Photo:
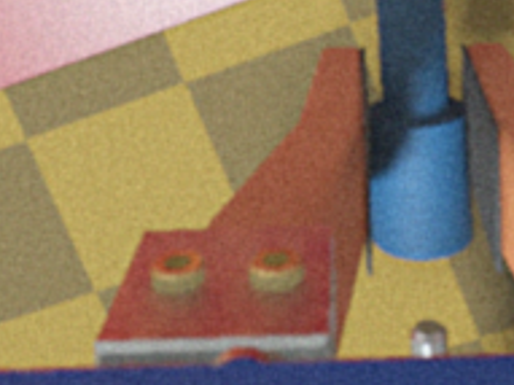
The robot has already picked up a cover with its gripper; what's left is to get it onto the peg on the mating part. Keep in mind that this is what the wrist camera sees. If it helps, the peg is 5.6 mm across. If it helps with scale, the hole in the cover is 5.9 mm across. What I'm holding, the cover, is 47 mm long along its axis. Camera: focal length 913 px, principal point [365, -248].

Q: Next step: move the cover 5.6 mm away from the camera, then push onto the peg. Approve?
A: No. That move goes the wrong way. Move the cover 5.6 mm towards the camera. Then slide it straight on.
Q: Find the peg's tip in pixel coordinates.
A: [428, 326]
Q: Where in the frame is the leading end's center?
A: [423, 235]
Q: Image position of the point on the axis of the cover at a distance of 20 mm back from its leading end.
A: [415, 102]
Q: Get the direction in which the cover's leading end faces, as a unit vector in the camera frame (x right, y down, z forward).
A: [0.05, 1.00, -0.04]
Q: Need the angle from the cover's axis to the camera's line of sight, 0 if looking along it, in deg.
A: 64
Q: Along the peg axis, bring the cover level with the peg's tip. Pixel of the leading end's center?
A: [426, 303]
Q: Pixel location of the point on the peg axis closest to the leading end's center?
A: [424, 255]
